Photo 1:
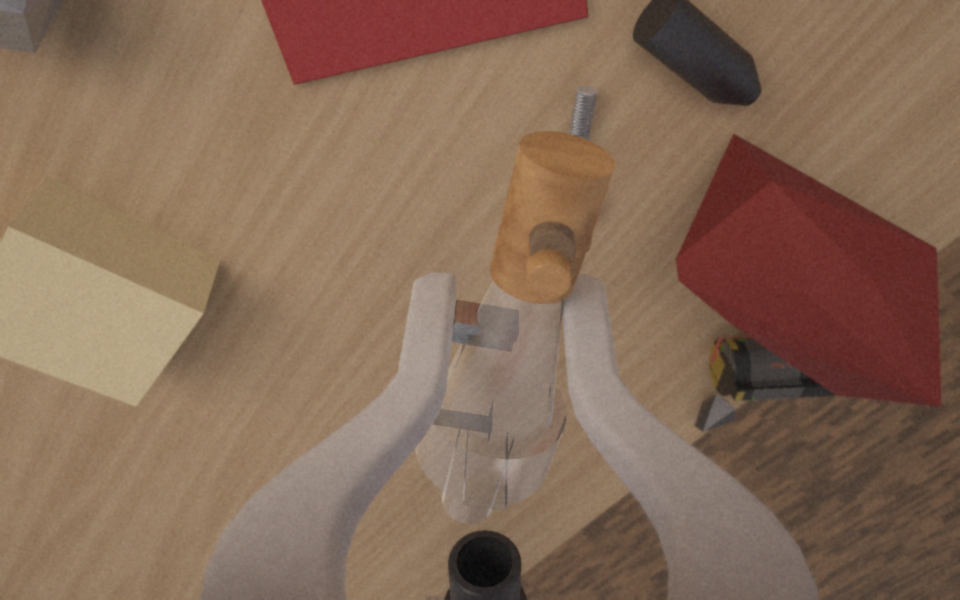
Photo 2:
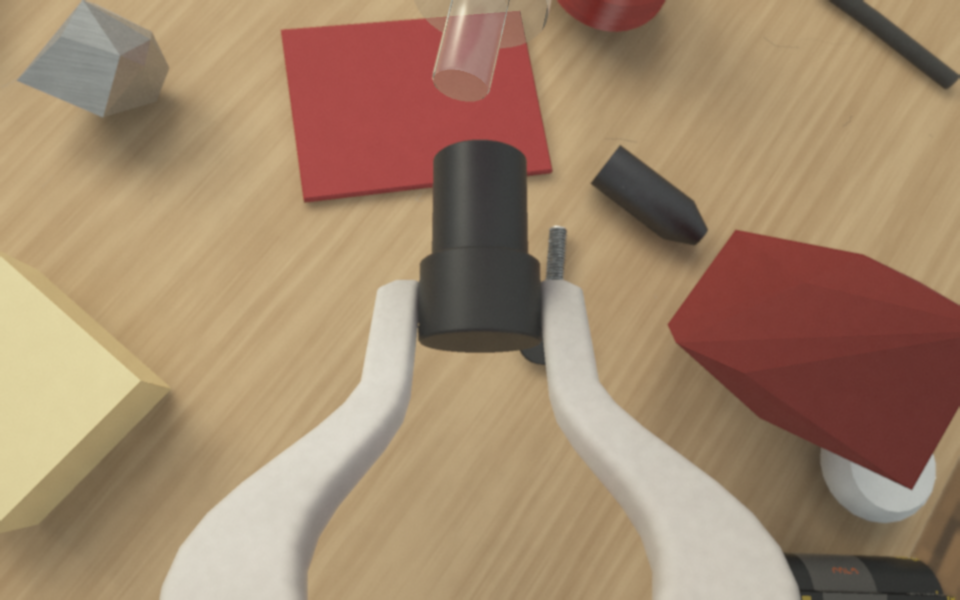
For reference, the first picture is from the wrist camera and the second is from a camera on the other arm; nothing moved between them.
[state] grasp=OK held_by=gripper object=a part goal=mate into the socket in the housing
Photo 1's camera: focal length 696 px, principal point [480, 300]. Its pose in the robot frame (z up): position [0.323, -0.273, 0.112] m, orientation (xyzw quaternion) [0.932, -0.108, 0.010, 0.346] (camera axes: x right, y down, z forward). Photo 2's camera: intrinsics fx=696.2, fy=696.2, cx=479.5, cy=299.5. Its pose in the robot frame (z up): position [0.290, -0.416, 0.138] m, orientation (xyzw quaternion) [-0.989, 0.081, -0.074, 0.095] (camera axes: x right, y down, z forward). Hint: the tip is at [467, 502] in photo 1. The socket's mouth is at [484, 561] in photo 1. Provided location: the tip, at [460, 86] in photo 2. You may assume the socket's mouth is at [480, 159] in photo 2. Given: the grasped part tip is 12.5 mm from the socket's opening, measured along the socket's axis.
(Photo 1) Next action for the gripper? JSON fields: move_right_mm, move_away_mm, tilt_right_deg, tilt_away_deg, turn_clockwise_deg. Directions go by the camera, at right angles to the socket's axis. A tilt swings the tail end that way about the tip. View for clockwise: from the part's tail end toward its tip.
{"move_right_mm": 2.6, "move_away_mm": -2.8, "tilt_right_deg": -12, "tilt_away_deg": 0, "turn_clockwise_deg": 0}
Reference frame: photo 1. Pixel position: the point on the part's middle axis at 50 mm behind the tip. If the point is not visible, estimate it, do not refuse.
[540, 248]
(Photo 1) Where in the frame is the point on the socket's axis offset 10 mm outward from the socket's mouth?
[483, 526]
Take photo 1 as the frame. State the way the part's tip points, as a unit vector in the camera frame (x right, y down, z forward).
[-0.18, 0.77, 0.61]
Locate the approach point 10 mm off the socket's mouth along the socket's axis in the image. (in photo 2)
[480, 92]
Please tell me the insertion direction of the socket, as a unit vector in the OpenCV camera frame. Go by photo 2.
[0.00, 0.97, -0.24]
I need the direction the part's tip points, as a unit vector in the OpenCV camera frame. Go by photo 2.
[-0.20, 0.95, -0.24]
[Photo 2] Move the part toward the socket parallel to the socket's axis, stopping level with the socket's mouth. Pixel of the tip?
[459, 168]
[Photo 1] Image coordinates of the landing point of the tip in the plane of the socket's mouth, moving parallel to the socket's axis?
[469, 546]
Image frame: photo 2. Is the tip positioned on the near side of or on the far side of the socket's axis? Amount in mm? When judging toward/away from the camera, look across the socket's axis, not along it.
far side, 2.7 mm
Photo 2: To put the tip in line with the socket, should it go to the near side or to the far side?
near side
